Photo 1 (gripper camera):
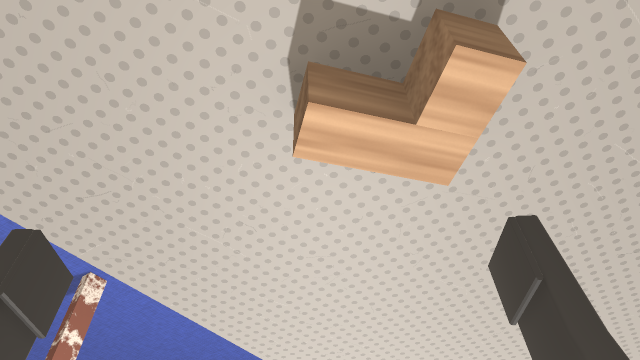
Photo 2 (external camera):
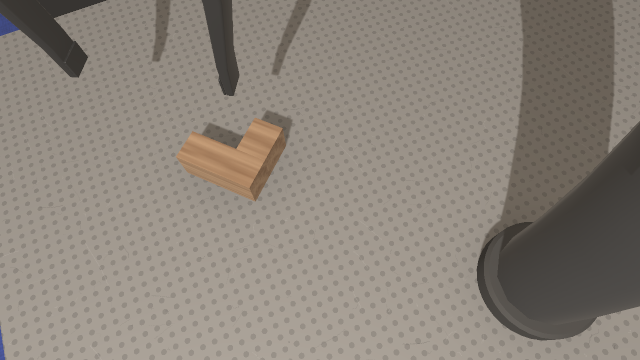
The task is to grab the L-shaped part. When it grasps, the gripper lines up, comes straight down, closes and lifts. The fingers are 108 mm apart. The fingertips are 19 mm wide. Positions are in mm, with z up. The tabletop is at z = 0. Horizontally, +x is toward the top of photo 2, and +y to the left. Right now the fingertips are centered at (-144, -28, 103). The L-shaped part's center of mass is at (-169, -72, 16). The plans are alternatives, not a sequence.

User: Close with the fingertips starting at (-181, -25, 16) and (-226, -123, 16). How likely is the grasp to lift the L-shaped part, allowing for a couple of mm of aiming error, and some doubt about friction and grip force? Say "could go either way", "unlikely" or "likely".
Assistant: unlikely

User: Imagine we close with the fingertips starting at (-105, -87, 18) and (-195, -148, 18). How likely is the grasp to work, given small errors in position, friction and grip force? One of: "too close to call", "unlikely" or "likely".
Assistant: unlikely

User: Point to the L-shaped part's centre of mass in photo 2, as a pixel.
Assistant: (236, 160)

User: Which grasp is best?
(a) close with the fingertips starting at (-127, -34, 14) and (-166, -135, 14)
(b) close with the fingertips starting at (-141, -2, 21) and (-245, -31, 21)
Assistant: (a)

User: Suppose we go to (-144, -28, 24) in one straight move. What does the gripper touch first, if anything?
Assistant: The L-shaped part

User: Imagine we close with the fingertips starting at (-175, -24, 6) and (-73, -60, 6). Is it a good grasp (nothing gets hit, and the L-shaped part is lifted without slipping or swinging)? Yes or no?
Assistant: No

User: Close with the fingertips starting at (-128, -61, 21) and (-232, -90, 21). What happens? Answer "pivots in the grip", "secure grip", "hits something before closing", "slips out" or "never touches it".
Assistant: secure grip

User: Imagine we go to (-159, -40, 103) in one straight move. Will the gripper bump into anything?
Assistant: No

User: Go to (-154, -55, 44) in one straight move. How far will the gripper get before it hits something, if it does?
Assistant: All the way

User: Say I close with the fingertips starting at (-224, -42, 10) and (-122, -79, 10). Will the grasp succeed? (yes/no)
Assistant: yes

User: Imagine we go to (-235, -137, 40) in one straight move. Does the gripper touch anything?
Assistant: No.

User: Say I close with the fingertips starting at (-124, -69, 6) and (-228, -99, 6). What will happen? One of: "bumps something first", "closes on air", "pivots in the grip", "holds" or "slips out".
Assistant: holds

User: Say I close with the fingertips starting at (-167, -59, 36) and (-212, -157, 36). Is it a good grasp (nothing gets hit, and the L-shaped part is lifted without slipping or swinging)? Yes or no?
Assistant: No

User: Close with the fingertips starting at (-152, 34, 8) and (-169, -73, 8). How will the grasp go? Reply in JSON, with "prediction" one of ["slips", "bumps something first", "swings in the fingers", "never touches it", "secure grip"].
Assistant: {"prediction": "bumps something first"}

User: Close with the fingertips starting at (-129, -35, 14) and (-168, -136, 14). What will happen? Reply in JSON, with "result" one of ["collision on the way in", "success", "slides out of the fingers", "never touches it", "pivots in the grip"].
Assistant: {"result": "success"}

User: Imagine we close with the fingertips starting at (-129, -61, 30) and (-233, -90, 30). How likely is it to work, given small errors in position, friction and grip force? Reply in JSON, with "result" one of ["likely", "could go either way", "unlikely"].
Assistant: {"result": "could go either way"}
